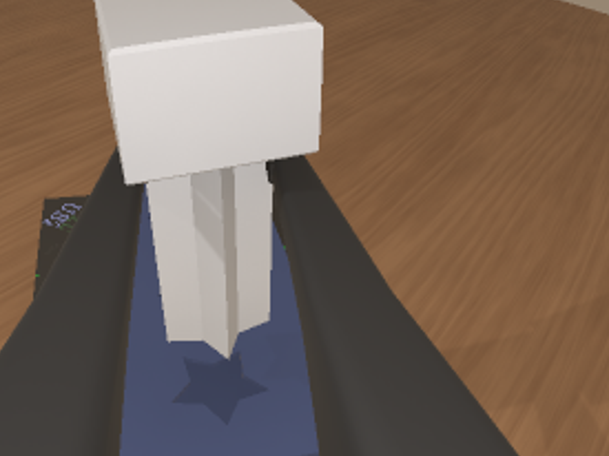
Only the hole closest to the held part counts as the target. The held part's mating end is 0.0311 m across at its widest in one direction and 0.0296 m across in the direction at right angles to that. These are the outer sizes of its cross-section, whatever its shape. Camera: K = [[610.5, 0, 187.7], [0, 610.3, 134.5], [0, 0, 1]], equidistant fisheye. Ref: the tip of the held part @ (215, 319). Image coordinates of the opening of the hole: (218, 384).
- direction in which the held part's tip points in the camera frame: [0.07, 0.86, 0.51]
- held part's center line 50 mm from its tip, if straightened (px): (215, 182)
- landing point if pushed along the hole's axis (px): (214, 368)
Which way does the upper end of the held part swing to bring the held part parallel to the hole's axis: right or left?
right
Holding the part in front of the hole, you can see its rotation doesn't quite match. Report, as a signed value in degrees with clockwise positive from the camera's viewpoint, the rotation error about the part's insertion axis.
-4 degrees
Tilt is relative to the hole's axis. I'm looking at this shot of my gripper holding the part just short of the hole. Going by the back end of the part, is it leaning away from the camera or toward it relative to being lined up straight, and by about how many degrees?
Toward the camera, 2°
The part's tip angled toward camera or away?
away
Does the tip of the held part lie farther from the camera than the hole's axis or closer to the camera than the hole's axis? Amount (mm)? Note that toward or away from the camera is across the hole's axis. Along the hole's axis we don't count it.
farther, 7 mm
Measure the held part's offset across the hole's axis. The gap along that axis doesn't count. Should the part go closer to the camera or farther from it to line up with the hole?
Closer
